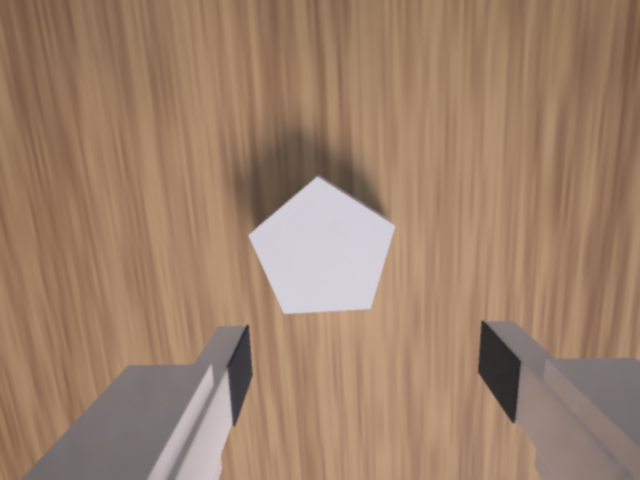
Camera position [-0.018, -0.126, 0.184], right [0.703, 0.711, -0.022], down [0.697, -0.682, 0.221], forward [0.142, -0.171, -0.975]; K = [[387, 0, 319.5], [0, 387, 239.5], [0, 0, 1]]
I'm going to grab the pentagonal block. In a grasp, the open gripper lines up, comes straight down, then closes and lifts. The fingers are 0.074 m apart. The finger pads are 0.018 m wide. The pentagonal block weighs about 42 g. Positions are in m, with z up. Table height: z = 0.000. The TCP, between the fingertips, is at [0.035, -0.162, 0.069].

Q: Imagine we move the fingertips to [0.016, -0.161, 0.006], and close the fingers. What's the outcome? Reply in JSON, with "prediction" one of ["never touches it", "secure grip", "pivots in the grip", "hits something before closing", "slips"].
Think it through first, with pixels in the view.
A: Open fingertips: [249, 258] and [405, 254]
Their height above the table: 0.006 m
Way in: clear.
The fingers overlap it by 0.011 m from their tips.
Width at the pads: 0.060 m
Once gripped, the pads press on it about 20° from head-on.
Weight: about 42 g
Center of mass: [323, 249], 0.004 m horizontally from the middle of where it's gripped
The pads can hold that.
Answer: {"prediction": "secure grip"}

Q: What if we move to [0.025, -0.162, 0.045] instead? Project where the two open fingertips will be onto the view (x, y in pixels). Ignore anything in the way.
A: [245, 303] and [439, 299]

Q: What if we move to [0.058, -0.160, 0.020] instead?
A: [310, 328] and [473, 325]

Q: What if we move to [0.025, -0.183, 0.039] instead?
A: [212, 332] and [393, 329]

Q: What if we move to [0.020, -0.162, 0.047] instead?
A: [233, 296] and [431, 292]
